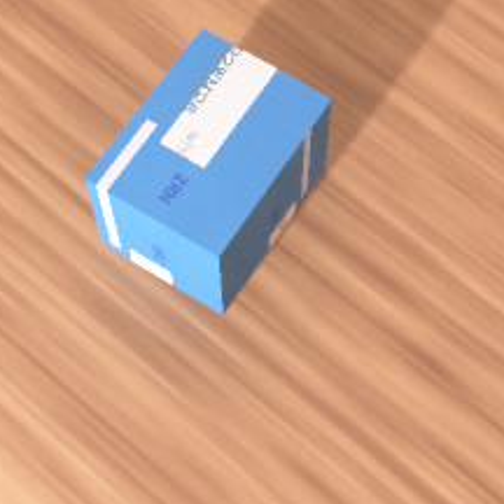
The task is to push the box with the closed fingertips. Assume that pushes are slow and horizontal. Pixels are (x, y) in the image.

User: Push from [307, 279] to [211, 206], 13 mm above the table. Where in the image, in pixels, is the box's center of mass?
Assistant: [213, 173]

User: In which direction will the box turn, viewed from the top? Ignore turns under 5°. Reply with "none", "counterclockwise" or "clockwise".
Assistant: clockwise
